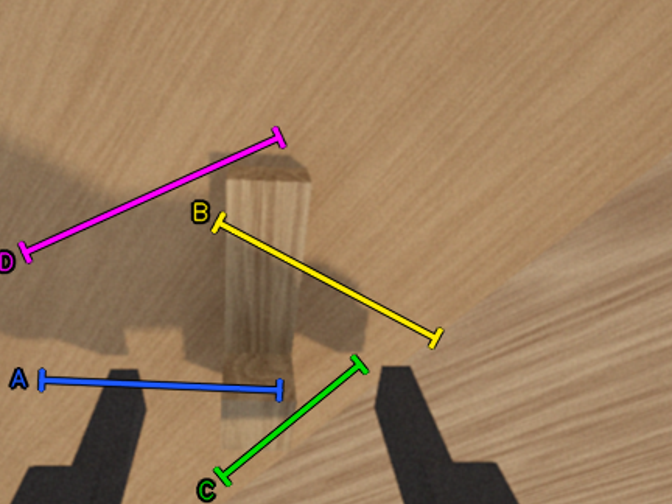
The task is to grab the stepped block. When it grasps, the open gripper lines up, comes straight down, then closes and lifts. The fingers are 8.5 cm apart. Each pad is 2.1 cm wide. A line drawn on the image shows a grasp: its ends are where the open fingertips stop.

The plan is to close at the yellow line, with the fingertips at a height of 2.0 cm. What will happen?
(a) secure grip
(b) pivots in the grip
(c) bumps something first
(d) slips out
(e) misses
e
